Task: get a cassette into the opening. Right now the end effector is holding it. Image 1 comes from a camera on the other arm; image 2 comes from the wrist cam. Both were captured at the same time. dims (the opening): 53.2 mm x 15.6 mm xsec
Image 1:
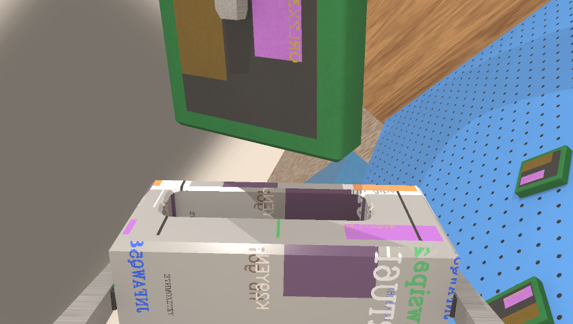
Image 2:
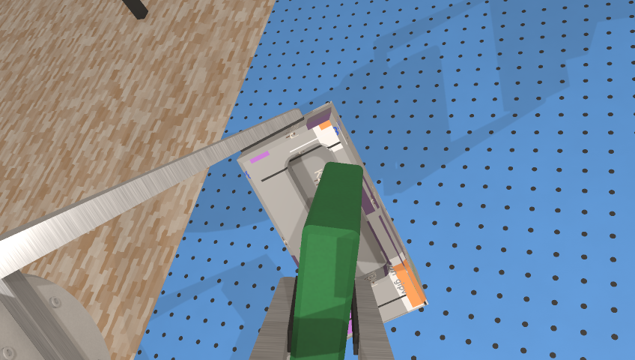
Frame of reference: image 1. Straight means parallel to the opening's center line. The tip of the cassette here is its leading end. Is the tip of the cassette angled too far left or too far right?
Too far right
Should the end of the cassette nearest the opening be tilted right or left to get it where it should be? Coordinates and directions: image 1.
left
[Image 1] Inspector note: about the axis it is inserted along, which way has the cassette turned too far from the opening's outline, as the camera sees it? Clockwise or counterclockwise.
clockwise
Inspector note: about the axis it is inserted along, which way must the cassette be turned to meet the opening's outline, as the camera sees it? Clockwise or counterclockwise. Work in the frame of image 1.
counterclockwise
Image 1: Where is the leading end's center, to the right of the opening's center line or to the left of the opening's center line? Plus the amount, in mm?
Left, 2 mm
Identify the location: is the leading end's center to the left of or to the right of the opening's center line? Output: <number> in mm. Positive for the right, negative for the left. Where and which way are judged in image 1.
-2
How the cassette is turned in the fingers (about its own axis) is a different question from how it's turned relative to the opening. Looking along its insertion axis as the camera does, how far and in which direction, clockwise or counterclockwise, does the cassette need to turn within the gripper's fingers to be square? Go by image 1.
It needs to turn 4° counterclockwise in the fingers.
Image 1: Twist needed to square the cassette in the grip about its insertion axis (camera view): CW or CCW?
CCW
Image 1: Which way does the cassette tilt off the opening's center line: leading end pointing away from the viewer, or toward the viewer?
Away
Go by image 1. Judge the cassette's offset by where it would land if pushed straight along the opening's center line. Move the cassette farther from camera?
Yes
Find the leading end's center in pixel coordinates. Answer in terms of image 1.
(261, 135)
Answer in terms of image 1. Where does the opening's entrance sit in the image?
(267, 202)
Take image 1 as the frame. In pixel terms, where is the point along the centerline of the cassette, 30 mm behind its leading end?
(254, 7)
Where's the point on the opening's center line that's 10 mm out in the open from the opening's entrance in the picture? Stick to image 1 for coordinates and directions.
(267, 167)
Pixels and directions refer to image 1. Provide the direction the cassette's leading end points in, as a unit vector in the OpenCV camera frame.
[0.03, 0.90, 0.43]
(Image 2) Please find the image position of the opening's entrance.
(339, 220)
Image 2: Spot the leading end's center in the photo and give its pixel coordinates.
(335, 239)
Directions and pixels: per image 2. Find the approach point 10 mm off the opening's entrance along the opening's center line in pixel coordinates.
(340, 231)
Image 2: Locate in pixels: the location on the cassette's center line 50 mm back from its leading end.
(321, 327)
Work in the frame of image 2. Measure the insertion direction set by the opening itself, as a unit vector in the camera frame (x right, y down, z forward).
[0.03, -0.28, 0.96]
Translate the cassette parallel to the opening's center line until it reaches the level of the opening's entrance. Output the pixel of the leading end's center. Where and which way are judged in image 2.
(335, 217)
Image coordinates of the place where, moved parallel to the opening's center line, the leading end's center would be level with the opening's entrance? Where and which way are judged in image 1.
(261, 203)
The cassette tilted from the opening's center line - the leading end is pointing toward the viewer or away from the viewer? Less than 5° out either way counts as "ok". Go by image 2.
ok
